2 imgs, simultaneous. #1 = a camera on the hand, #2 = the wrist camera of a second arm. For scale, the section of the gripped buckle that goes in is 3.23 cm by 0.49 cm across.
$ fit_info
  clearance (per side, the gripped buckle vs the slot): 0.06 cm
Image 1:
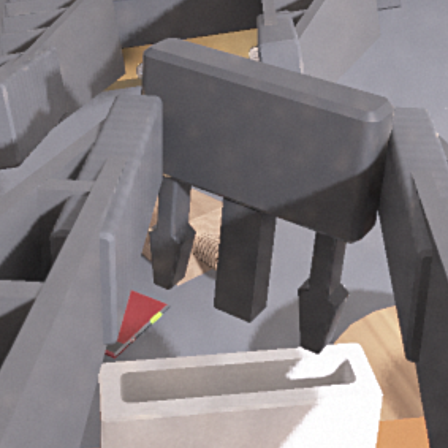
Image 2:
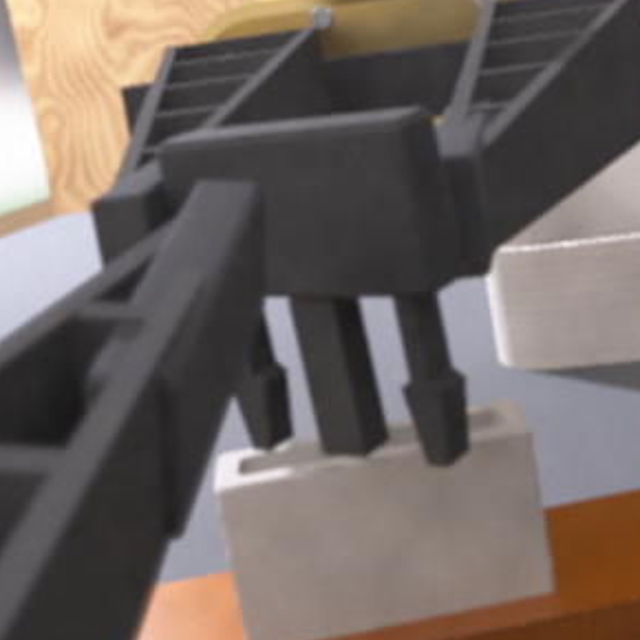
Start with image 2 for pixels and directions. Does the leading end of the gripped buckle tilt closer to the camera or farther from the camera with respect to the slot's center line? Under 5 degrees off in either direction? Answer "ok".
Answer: ok

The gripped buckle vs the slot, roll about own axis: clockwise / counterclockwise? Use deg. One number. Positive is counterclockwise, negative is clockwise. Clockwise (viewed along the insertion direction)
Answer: -40

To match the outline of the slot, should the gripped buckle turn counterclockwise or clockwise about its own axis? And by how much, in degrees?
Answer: Counterclockwise, 40 degrees

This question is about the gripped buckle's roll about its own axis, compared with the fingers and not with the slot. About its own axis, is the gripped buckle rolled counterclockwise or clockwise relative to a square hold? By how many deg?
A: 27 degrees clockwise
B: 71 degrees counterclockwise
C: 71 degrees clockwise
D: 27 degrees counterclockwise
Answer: A

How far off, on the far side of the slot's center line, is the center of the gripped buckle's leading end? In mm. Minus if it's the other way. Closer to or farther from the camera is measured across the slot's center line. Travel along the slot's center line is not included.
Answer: -11

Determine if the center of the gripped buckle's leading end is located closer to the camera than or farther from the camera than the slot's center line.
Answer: Closer
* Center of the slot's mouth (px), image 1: [239, 378]
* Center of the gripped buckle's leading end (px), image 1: [239, 309]
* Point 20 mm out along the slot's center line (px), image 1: [245, 259]
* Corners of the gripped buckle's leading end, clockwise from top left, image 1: [151, 283], [169, 268], [333, 337], [318, 355]
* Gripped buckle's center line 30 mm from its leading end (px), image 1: [257, 131]
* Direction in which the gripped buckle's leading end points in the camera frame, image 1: [-0.08, 0.92, 0.38]
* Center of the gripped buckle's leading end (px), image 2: [357, 449]
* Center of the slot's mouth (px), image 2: [370, 441]
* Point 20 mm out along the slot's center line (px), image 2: [343, 289]
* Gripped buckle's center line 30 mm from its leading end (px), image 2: [301, 202]
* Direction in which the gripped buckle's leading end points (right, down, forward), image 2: [0.20, 0.96, 0.18]
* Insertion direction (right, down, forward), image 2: [0.16, 0.97, 0.18]
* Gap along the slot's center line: 4 mm
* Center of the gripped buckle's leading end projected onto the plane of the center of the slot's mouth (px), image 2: [362, 478]
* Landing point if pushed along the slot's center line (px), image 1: [238, 329]
